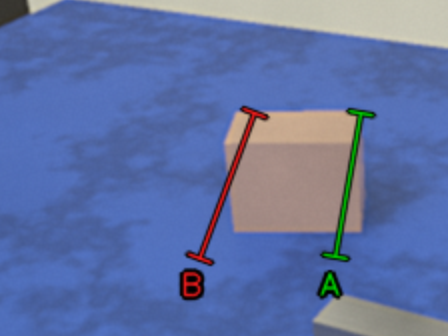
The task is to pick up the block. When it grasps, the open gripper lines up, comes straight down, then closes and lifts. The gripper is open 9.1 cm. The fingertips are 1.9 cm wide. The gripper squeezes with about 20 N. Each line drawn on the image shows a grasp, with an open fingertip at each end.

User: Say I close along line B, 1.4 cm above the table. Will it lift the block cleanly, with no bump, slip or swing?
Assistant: Yes.
